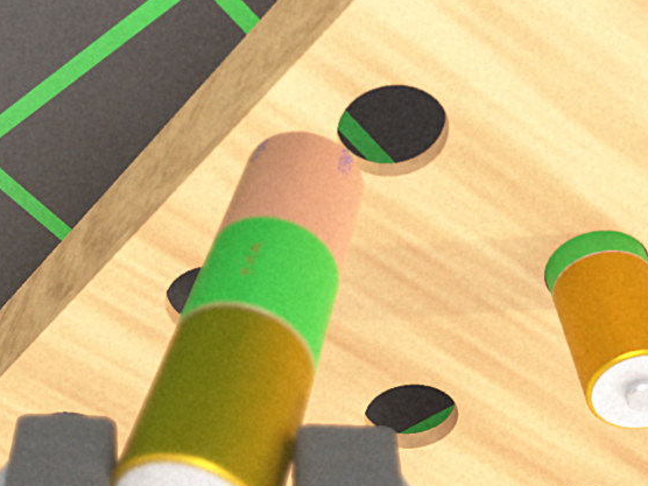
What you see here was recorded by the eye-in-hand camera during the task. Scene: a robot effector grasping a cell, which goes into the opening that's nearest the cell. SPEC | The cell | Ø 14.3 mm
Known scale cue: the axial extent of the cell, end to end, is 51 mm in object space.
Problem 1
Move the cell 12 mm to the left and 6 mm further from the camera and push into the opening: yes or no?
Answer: No. That move goes the wrong way. Tilt the cell's tail end 13° to the right and 4° further from the camera, pivoting on its leading end. Move the cell 12 mm to the right and 6 mm further from the camera. Then guide it straight in.
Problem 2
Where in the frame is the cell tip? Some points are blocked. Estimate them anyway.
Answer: (304, 180)
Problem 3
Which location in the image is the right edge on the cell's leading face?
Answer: (364, 180)
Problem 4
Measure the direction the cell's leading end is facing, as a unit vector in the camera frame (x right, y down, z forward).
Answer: [0.26, -0.51, 0.82]
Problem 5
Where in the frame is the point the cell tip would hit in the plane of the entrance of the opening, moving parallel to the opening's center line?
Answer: (299, 104)
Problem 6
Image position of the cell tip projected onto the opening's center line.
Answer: (407, 209)
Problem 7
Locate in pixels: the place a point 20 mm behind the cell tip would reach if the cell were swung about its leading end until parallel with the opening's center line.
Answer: (313, 295)
